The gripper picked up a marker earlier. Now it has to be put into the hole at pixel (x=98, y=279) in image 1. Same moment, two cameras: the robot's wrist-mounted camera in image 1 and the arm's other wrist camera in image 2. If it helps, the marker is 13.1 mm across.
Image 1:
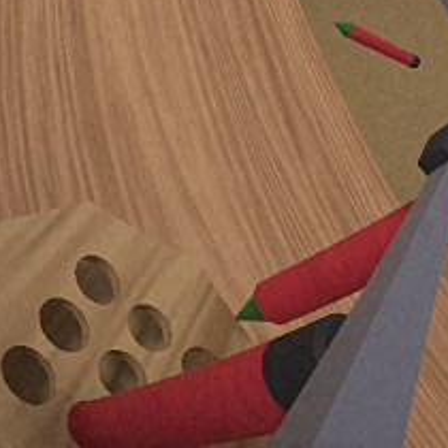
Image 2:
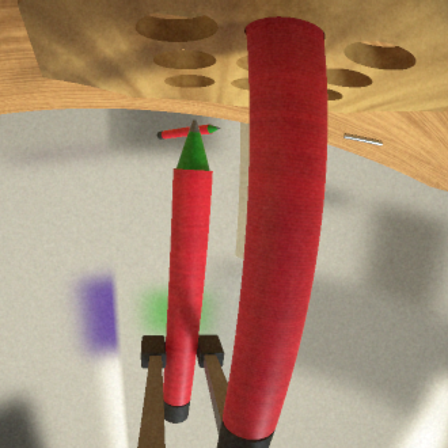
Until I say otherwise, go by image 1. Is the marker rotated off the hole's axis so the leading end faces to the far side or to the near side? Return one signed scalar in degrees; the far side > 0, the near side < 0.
-3

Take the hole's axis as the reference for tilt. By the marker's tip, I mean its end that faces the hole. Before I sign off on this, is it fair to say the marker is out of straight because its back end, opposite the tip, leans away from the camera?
Yes

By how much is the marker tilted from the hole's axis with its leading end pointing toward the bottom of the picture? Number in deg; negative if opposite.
-1

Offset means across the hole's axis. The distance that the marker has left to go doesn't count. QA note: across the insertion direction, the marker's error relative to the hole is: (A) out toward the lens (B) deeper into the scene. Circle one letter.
B

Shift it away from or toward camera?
Toward
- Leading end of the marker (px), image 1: [236, 318]
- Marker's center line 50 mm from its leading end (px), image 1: [360, 260]
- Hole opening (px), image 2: [319, 93]
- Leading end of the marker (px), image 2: [194, 120]
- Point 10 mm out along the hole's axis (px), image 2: [319, 126]
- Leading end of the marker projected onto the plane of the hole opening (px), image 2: [194, 95]
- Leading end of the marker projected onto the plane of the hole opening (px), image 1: [220, 325]
